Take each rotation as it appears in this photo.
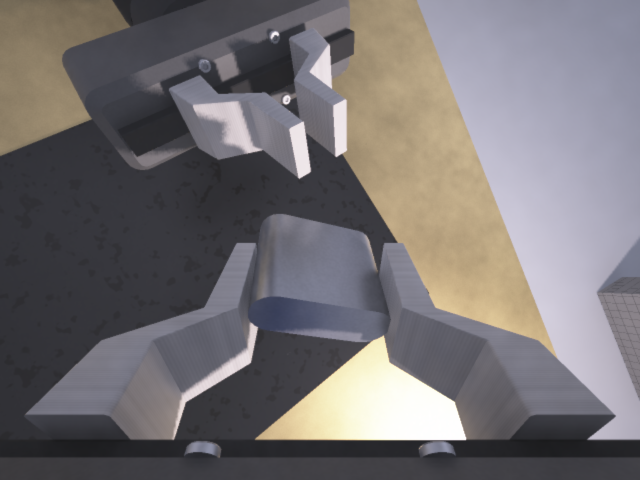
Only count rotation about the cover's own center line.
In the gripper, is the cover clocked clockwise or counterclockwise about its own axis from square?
clockwise
